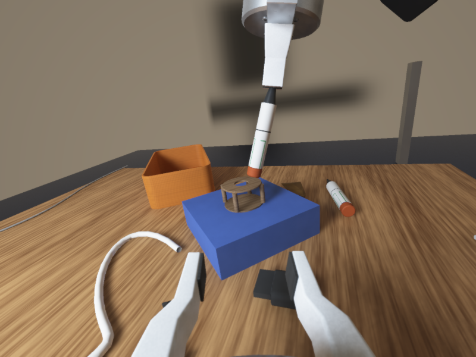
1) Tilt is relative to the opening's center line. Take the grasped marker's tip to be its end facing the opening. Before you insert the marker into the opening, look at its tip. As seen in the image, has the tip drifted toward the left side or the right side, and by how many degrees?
The left side, 18 degrees
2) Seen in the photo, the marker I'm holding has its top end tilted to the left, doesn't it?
No
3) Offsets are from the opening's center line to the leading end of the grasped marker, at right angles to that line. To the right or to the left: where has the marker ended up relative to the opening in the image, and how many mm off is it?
To the right, 13.7 mm
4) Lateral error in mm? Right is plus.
13.7 mm
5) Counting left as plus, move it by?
13.7 mm
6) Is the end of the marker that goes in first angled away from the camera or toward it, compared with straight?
toward
